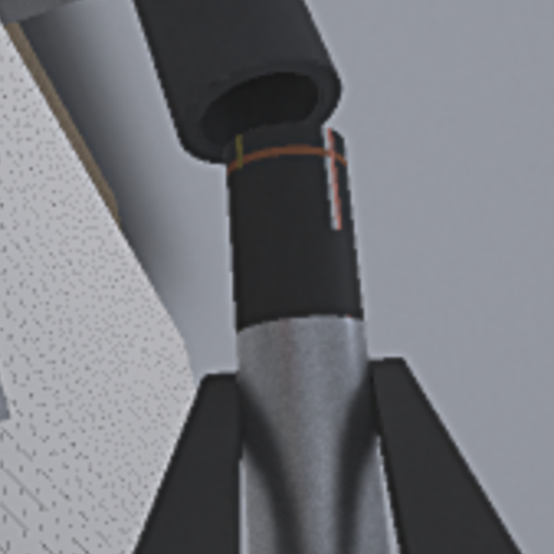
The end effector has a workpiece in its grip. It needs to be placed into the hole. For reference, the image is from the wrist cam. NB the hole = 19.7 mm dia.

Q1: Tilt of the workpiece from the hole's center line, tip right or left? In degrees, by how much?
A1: right, 16°
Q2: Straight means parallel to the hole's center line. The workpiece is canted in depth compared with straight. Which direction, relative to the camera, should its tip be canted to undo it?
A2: Away from the camera
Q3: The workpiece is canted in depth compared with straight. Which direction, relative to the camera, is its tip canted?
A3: Toward the camera
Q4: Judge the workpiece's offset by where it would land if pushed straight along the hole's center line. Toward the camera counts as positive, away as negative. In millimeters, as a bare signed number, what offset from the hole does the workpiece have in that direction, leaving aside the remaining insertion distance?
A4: 2.2
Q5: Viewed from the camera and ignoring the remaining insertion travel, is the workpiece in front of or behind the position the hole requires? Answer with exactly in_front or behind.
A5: in_front
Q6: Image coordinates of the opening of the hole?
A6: [262, 115]
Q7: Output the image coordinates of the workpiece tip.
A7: [284, 145]
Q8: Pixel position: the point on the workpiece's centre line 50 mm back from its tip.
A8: [314, 494]
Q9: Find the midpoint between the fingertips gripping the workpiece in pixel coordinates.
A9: [304, 384]
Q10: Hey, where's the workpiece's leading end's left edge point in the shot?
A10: [225, 152]
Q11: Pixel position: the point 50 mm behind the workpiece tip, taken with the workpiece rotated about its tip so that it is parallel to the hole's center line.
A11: [411, 462]
